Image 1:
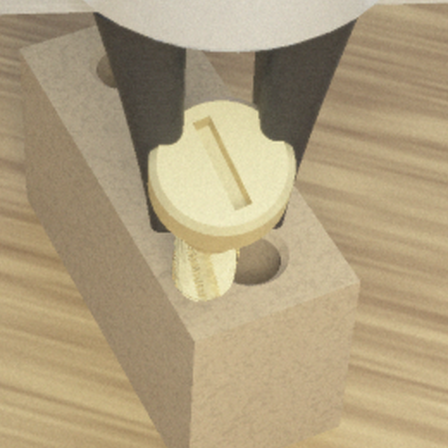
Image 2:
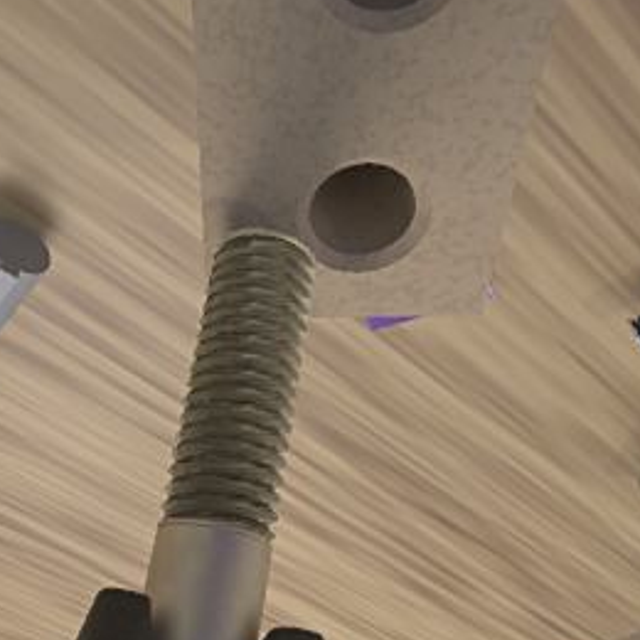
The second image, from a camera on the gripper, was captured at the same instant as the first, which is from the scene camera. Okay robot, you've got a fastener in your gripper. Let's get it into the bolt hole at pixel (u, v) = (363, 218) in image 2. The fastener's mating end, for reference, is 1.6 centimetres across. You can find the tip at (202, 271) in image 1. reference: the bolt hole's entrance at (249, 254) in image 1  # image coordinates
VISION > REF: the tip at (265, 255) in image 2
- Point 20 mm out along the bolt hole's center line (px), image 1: (253, 202)
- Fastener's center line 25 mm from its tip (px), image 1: (207, 244)
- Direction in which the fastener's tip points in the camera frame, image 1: [-0.02, 0.30, 0.95]
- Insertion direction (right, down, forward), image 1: [-0.01, 0.67, 0.74]
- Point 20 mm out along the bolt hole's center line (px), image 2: (379, 298)
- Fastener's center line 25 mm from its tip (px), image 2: (238, 404)
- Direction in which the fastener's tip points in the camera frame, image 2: [0.19, -0.91, 0.37]
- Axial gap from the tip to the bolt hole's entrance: 4.5 mm
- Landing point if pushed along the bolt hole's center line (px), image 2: (265, 238)
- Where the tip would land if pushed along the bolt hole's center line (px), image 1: (201, 283)
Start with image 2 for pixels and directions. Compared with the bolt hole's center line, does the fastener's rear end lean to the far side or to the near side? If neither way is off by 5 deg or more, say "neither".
Far side
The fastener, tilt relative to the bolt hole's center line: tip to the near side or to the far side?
Near side
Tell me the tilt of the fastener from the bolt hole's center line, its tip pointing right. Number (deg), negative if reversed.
13
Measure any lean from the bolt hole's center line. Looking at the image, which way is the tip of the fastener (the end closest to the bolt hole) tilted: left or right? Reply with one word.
right
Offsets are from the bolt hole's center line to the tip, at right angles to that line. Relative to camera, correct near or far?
Near
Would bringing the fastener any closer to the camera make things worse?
No
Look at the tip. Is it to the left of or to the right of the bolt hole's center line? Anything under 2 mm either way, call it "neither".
Left
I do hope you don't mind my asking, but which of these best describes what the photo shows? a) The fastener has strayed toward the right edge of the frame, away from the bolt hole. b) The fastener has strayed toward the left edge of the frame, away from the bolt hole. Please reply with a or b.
b
